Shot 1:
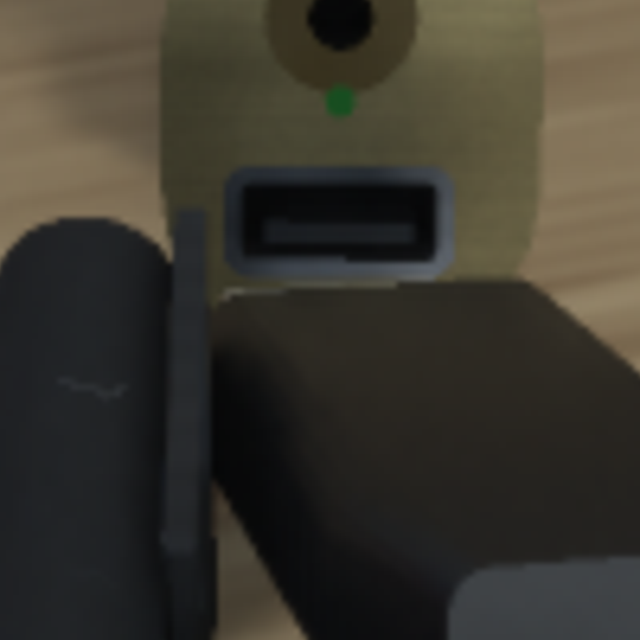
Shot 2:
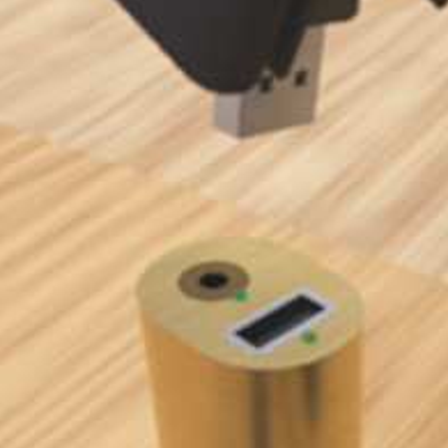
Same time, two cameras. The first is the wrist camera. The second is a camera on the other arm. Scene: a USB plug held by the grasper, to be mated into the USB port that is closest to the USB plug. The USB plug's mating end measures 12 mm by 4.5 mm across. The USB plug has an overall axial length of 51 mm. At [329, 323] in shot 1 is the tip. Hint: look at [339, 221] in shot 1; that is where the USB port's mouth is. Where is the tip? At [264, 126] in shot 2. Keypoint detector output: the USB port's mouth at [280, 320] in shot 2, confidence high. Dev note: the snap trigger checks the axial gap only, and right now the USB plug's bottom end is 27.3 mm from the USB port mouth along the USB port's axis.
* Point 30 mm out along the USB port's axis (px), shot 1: [350, 335]
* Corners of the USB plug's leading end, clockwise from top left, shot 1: [220, 288], [435, 276], [435, 356], [221, 370]
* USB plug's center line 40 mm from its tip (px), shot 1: [524, 552]
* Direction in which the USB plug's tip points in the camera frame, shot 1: [-0.20, -0.09, 0.98]
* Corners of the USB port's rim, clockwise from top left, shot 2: [231, 333], [301, 293], [328, 308], [258, 350]
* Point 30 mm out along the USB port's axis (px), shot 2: [270, 100]
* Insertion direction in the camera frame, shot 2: [0.00, 0.74, 0.68]
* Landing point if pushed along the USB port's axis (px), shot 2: [274, 324]
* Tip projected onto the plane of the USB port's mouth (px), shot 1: [322, 221]
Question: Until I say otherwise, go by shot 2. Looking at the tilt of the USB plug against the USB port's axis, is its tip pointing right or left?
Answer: Left
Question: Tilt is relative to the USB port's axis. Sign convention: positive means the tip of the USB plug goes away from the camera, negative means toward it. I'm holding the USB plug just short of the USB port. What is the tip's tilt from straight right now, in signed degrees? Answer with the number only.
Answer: -7.0
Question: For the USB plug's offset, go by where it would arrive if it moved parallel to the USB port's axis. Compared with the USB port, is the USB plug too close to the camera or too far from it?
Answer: Too close
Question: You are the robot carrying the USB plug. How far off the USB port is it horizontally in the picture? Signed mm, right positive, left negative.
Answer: -1 mm
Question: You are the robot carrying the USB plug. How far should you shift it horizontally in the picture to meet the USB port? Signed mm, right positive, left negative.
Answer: +1 mm
